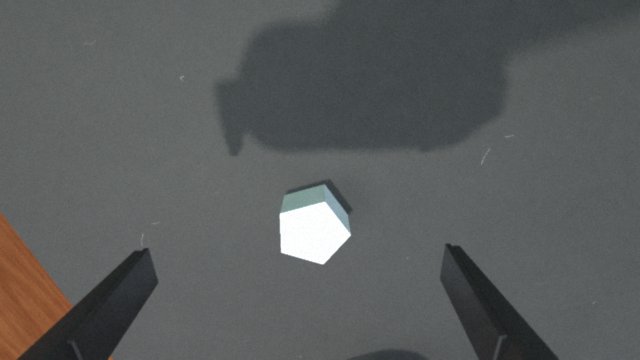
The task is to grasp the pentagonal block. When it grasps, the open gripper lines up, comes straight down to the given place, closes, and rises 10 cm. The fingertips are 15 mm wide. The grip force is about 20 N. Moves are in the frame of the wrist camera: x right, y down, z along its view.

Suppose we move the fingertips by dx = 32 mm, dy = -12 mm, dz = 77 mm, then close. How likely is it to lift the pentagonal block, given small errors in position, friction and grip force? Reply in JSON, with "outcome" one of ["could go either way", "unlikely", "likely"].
{"outcome": "likely"}
